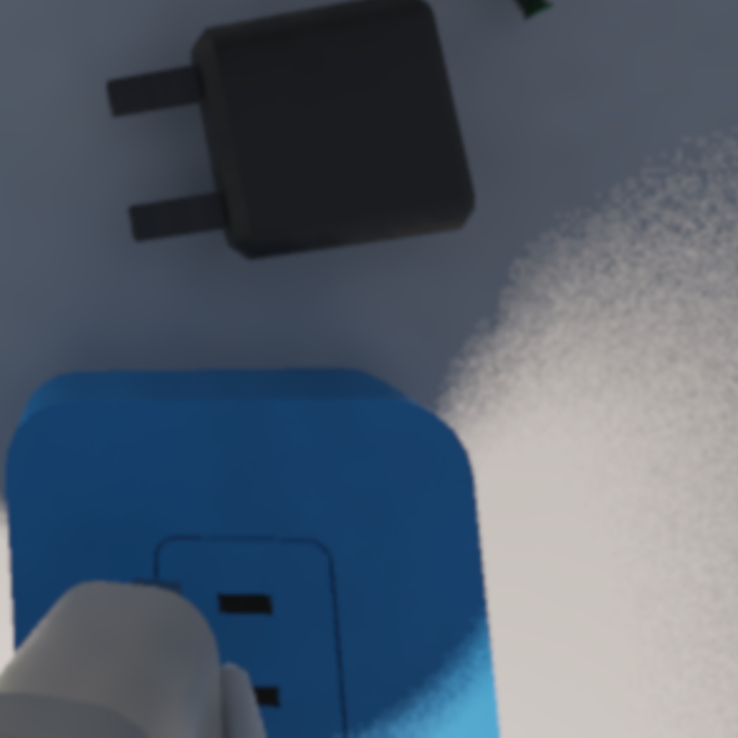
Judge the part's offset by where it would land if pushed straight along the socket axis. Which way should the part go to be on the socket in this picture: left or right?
right
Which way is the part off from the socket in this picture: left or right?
left
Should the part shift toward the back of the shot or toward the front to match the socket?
Toward the back
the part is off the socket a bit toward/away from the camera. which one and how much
toward, 8.1 mm
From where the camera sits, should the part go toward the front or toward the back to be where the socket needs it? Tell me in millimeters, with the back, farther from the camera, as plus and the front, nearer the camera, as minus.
+8.1 mm
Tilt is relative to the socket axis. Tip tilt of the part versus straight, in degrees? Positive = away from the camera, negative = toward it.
+7°
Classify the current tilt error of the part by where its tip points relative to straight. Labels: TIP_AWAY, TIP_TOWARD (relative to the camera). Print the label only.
TIP_AWAY
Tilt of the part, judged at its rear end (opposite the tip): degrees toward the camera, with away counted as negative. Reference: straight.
7°
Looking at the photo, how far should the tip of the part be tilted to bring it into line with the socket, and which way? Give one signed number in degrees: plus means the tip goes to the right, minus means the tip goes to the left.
-11°
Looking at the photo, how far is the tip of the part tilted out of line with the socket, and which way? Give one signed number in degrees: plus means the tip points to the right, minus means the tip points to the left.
11°
